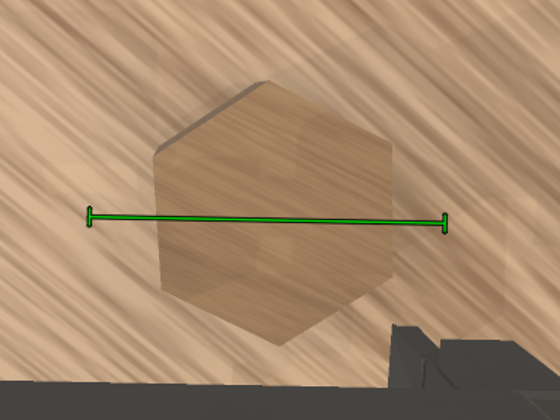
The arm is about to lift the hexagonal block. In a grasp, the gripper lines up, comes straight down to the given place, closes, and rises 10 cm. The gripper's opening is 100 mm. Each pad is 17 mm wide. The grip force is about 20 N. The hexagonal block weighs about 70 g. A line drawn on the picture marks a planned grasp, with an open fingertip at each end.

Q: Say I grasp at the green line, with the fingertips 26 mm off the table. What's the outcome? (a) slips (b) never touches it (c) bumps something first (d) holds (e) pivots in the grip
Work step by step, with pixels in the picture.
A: Open fingertips: (89, 216) and (444, 223)
Way in: clear.
The fingers overlap it by 8 mm from their tips.
Width at the pads: 63 mm
Once gripped, the pads press on it head-on.
Weight: about 70 g
Center of mass: (266, 206), 2 mm horizontally from the middle of where it's gripped
The pads can hold that.
Answer: d
